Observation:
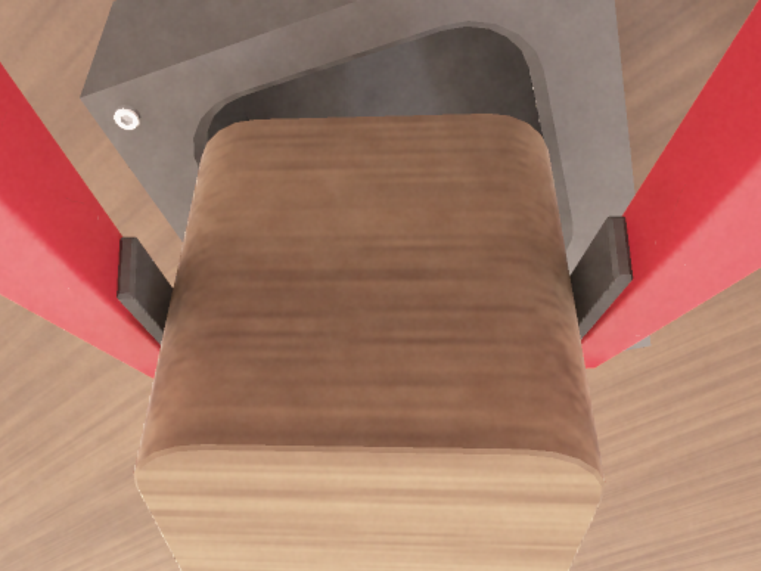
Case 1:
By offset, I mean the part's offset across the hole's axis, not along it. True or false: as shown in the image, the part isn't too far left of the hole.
False

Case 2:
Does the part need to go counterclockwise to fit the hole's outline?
Yes

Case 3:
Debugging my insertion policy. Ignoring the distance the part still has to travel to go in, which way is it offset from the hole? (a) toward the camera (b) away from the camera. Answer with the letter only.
a

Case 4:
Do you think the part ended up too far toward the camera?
Yes
